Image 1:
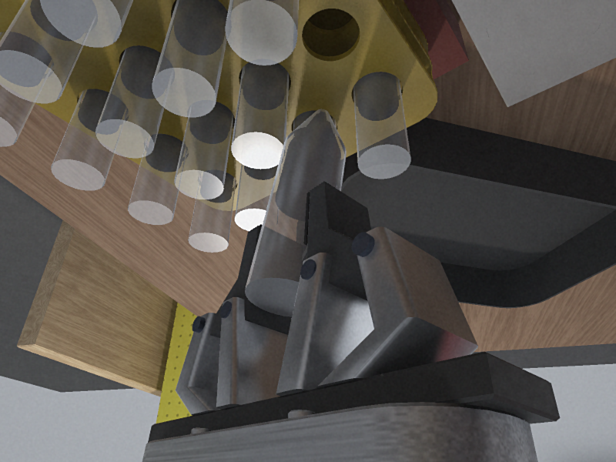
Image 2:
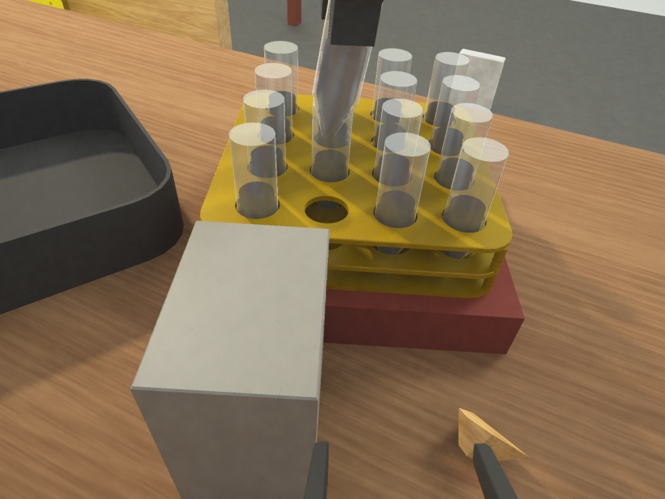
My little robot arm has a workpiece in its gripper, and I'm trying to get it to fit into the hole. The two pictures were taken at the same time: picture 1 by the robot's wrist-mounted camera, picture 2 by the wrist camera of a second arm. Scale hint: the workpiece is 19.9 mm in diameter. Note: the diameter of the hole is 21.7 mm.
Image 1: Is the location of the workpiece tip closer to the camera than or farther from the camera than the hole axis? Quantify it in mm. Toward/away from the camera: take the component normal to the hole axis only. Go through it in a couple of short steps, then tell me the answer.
Image 1: tip at (322, 115), hole at (330, 36)
Image 2: tip at (327, 135), hole at (326, 209)
Let g be the gap along the axis, d the offset away from image 1's camera, and s the offset to the right in image 1
s ≈ -3.5 mm
In image 1 it looks 24.2 mm out along the axis: 0.56 g + 0.83 d + 0.01 s = 24.2
In image 2 it looks -1.2 mm across the axis (right is positive): -0.8 d - 0.6 s = -1.2
Solving: g = 37.2 mm, d = 4.1 mm
Answer: farther, 4.1 mm
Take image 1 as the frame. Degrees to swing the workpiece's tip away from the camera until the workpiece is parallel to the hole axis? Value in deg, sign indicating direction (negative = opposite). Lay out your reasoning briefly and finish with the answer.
If it were straight, the workpiece would be seen about 43° from end-on
It's seen about 39° from end-on
Its back end leans 43 - 39 = 4° closer to the camera, so its tip points farther from the camera
Answer: -4
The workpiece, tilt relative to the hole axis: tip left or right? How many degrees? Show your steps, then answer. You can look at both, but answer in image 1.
Tip at (322, 115)
50 mm back along its center line: (298, 233)
If it were straight, that would be at (322, 242)
The difference has a component of 24.1 px left
At about 3.63 px/mm, that's 24.1 / 3.63 = 6.6 mm
Its back end leans asin(6.6 / 50) = 8° that way, so its tip points right
Answer: right, 8°
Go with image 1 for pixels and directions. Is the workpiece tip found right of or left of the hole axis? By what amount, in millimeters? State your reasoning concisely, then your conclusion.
Tip at (322, 115), hole at (330, 36)
Gap along the axis ≈ 37.0 mm
Pushed straight in, it lands at (321, 46)
Its miss has a component of 9.3 px left
Scale that way ≈ 2.64 px/mm
Offset = 9.3 / 2.64 = 3.5 mm
Answer: left, 3.5 mm
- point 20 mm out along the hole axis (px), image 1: (331, 71)
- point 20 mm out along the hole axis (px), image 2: (328, 174)
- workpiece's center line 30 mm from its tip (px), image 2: (341, 68)
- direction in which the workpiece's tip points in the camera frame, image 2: [-0.20, 0.75, 0.64]
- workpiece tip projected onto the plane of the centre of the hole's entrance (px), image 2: (324, 202)
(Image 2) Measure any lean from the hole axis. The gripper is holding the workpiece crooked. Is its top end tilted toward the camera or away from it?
away
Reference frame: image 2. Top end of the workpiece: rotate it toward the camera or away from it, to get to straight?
Toward
